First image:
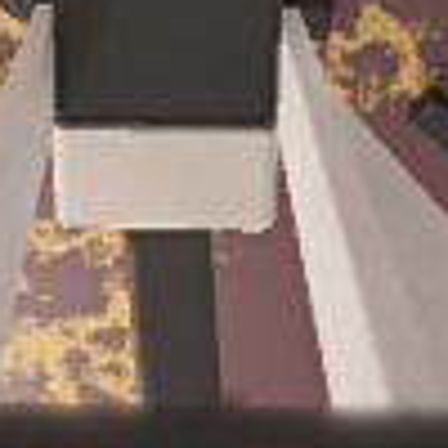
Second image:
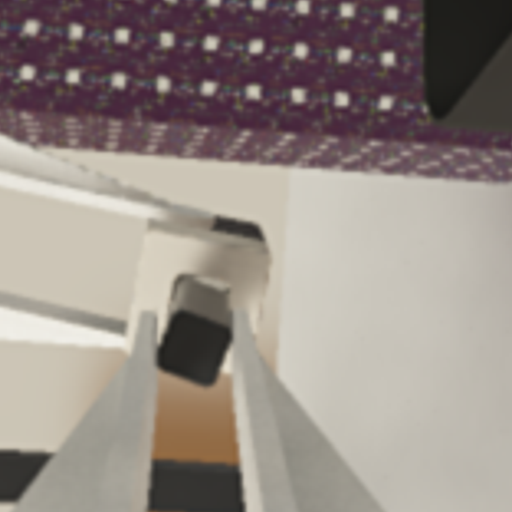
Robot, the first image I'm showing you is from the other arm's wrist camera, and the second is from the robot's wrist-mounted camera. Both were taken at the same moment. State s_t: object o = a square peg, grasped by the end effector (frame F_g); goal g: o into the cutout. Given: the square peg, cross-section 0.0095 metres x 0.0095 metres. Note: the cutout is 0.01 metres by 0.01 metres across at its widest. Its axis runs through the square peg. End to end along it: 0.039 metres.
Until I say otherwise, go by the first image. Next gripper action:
Tilt the square peg's rear end 4° left, pivoting on its tip. Turn it 10° counterclockwise, as seen from its rear end. Then push it straight in.

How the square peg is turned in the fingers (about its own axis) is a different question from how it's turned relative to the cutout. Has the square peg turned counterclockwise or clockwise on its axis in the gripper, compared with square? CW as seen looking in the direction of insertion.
Clockwise
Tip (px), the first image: (165, 214)
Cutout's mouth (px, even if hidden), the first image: (165, 176)
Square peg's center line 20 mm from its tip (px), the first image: (176, 365)
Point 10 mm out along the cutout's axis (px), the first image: (164, 252)
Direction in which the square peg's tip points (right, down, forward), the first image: [-0.07, -0.95, -0.29]
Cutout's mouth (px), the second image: (197, 303)
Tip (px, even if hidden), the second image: (197, 309)
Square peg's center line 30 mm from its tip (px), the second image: (194, 338)
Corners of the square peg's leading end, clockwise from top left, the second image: (183, 277), (228, 295), (211, 339), (166, 322)
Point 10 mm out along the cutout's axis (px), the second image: (197, 316)
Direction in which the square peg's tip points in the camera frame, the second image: [0.05, -0.11, 0.99]
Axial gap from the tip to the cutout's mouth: 4.9 mm
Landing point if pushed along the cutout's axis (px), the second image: (197, 302)
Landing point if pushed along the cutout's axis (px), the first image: (166, 176)
